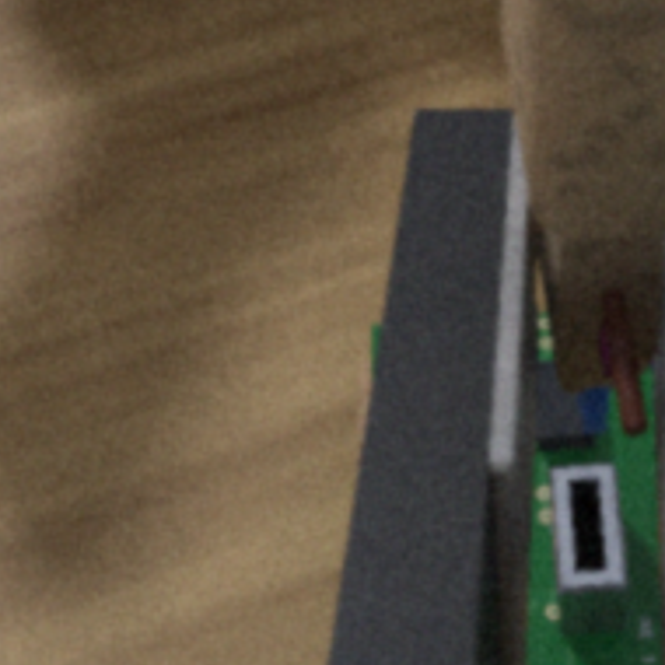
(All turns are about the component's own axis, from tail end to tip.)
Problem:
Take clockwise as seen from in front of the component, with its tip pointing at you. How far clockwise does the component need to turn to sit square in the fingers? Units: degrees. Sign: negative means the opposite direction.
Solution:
-9
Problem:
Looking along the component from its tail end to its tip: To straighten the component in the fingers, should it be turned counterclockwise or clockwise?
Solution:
Clockwise
